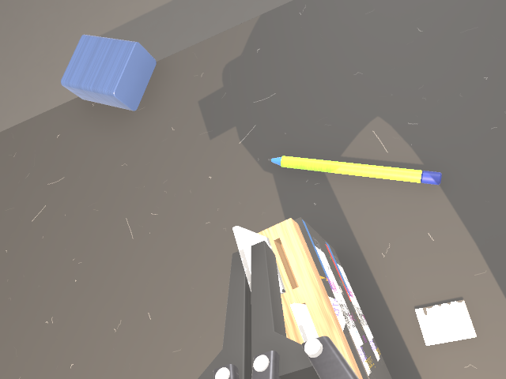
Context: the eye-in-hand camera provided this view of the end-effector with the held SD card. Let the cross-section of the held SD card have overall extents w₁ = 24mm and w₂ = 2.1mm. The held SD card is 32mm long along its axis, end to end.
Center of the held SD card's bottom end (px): (275, 265)
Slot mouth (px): (285, 263)
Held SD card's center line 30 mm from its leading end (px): (245, 258)
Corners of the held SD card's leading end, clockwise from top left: (264, 239), (268, 238), (286, 292), (281, 294)
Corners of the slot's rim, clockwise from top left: (273, 240), (279, 237), (299, 286), (292, 289)
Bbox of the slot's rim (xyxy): [273, 237, 299, 289]
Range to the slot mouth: 20.3 cm
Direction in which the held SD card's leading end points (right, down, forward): [0.39, 0.25, 0.89]
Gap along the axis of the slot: 24 mm
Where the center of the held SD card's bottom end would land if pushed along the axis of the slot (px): (289, 271)
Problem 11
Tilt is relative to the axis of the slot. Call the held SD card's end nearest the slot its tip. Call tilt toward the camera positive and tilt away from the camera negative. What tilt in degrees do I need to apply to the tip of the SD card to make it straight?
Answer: -3.0°
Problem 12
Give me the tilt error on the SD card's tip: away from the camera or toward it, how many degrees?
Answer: Toward the camera, 3.0°
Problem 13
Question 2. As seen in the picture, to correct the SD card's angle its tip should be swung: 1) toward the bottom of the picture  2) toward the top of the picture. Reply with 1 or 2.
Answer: 1
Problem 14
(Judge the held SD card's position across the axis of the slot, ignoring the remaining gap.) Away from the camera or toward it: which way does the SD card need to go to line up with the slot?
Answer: away
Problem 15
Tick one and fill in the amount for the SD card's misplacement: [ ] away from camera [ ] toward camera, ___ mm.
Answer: Toward camera, 3 mm
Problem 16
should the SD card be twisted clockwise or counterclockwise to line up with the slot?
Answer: counterclockwise
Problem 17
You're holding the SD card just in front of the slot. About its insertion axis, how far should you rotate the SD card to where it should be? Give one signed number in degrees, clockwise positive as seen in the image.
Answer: -3.2°
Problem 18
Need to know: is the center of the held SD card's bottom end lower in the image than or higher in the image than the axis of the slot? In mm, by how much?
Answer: Lower, 3 mm
